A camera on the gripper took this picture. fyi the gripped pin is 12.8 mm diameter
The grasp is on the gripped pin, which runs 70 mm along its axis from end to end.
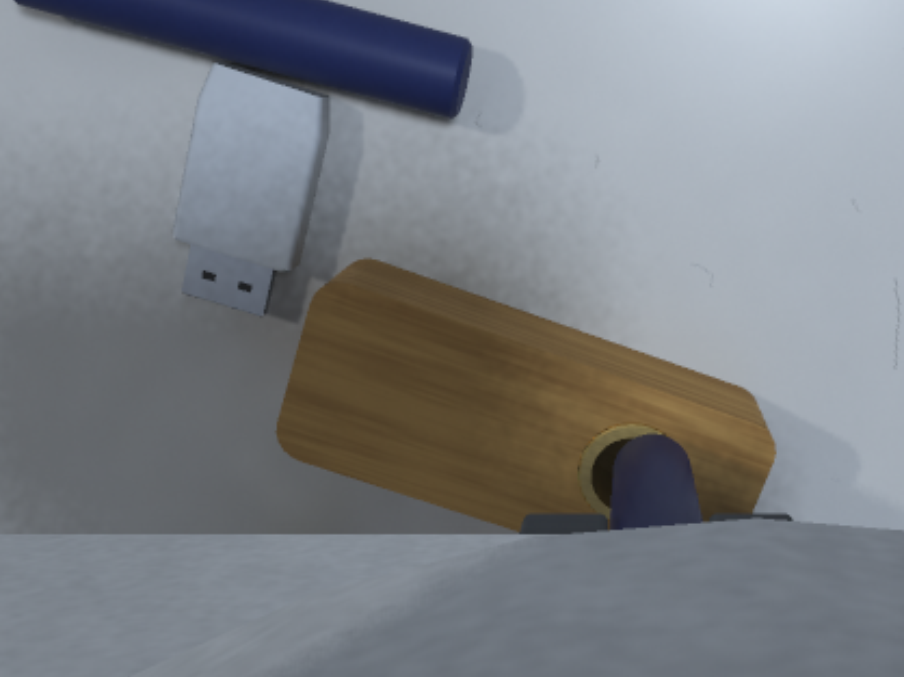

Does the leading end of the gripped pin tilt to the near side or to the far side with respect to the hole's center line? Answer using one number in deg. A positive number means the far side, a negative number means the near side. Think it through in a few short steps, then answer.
If it were straight, the gripped pin would be seen about 19° from end-on
It's seen about 13° from end-on
Its tail end leans 19 - 13 = 6° to the near side, so its leading end points to the far side
So: +6
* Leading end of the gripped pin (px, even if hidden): [652, 471]
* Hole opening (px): [631, 476]
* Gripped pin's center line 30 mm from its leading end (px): [655, 521]
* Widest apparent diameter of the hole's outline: 80 px
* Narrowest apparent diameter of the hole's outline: 75 px
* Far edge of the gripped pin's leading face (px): [654, 503]
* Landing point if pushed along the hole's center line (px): [651, 469]
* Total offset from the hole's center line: 3.6 mm
